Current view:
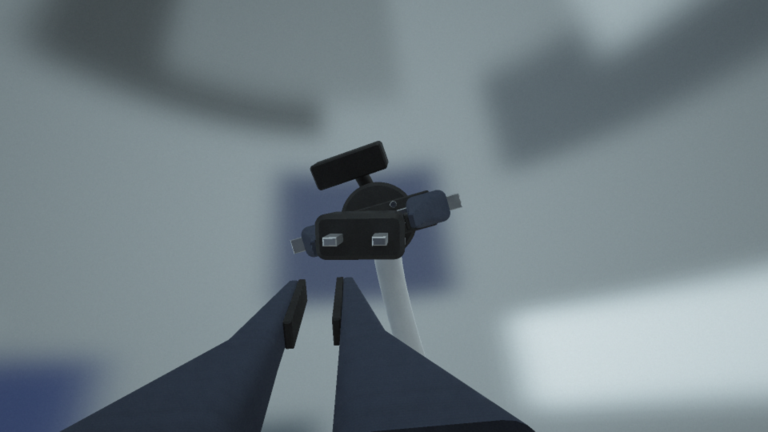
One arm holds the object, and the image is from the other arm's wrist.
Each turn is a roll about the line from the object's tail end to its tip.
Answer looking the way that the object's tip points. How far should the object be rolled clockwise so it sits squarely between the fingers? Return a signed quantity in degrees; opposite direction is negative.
15
